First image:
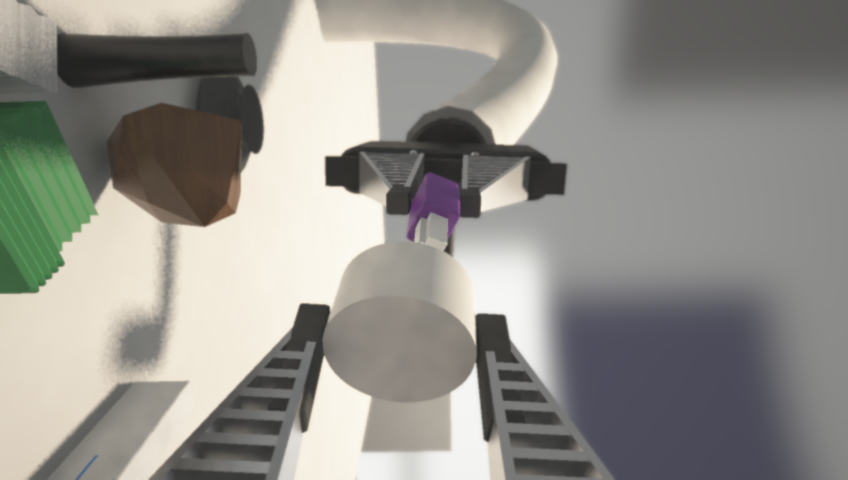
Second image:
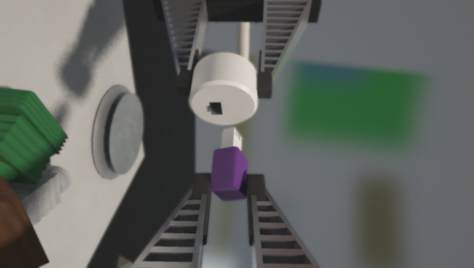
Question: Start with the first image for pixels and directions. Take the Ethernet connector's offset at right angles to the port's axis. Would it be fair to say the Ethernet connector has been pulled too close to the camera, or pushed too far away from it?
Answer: pulled

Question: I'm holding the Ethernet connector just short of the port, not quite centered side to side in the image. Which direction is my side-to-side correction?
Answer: Leftward.

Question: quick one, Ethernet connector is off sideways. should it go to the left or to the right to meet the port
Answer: to the left
